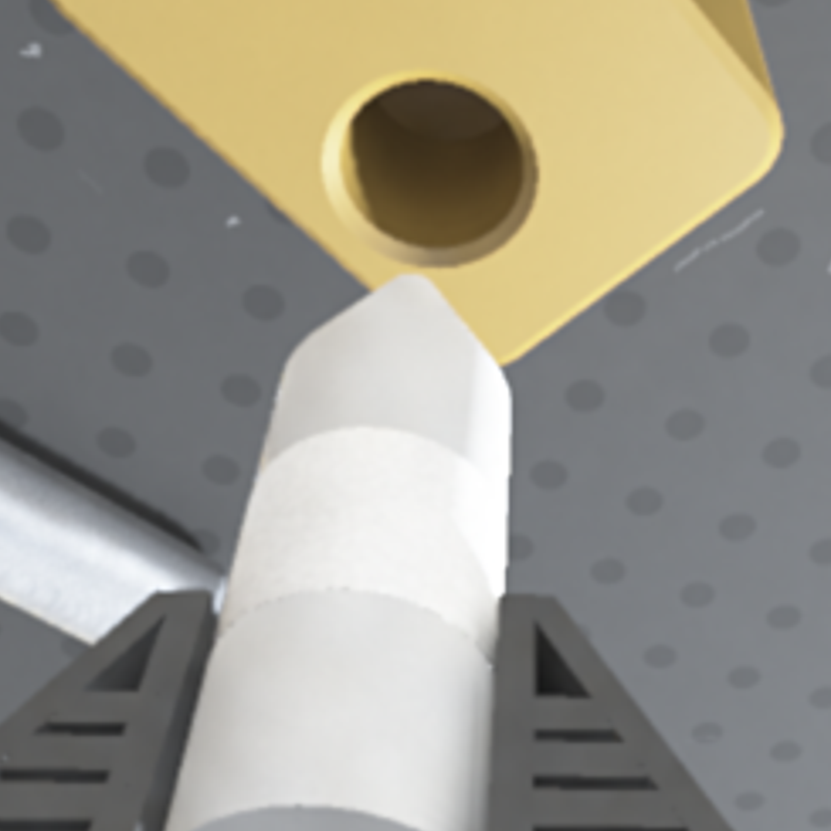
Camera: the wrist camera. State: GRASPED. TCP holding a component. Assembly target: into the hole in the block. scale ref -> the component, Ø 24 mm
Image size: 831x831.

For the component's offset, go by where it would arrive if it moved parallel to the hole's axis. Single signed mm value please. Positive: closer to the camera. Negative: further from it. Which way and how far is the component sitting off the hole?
1.5
